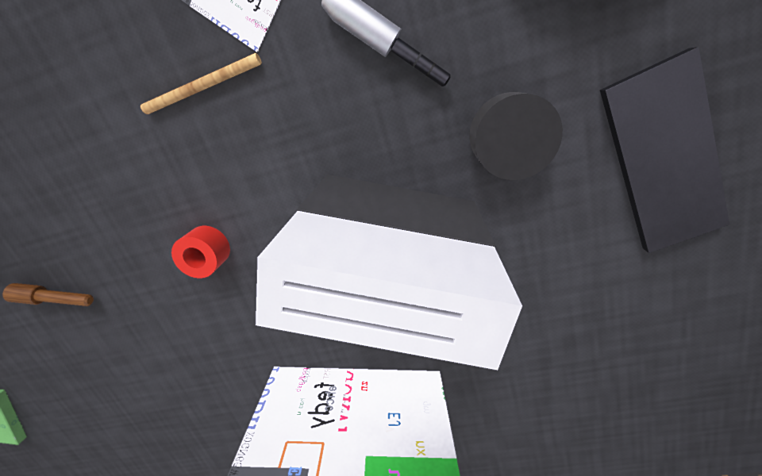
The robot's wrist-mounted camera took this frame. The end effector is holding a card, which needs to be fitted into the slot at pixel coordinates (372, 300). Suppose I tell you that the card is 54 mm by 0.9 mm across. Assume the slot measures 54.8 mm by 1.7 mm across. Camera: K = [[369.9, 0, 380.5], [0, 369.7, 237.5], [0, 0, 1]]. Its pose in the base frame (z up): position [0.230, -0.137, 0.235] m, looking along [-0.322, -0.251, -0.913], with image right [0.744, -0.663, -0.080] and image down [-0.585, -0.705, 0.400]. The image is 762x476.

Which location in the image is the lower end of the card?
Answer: (356, 369)
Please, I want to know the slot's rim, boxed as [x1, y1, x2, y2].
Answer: [285, 282, 460, 318]
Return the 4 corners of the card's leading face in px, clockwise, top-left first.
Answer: (278, 366), (435, 370), (434, 373), (278, 368)
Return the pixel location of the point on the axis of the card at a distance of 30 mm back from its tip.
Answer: (347, 450)
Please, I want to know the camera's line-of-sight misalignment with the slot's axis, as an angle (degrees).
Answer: 34 degrees
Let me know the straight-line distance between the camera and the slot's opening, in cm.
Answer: 11.4 cm
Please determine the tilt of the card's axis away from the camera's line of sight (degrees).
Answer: 40 degrees
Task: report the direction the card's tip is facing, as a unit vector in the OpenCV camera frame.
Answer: [0.02, -0.34, 0.94]
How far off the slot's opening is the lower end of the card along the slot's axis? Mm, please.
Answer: 2 mm
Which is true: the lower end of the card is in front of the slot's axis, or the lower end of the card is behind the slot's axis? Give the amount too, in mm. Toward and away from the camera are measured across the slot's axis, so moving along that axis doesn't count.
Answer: behind, 26 mm
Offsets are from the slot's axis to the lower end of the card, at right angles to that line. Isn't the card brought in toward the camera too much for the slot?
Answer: No
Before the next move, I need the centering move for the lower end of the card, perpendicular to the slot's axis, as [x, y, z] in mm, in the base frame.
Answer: [21.2, 15.8, 0.0]
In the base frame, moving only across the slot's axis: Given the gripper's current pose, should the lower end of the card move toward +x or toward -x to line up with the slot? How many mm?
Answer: +x, 21 mm
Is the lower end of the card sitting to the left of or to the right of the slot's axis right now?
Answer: left
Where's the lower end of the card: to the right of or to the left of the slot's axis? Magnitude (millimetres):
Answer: left, 1 mm
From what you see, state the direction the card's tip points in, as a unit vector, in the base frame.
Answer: [-0.09, 0.00, -1.00]
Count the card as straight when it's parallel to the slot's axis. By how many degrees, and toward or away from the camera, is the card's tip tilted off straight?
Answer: 4 degrees, away from the camera.
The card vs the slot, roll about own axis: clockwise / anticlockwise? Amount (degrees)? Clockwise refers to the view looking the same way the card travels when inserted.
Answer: anticlockwise, 8 degrees
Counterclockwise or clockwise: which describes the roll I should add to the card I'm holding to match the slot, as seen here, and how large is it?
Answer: Clockwise, 8°.
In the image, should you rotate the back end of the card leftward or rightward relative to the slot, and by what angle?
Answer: Leftward, 3°
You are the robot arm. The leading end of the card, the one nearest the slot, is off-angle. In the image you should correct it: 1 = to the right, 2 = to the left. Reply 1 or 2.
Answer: 1
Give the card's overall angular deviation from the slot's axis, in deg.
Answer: 5 degrees
